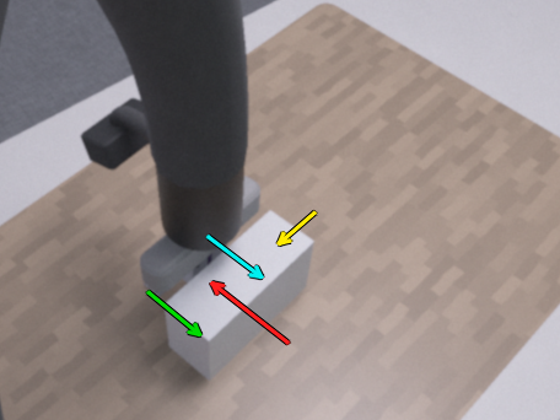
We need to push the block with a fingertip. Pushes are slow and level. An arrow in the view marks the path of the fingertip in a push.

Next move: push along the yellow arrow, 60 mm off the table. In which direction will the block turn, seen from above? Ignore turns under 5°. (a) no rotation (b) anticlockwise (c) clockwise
a
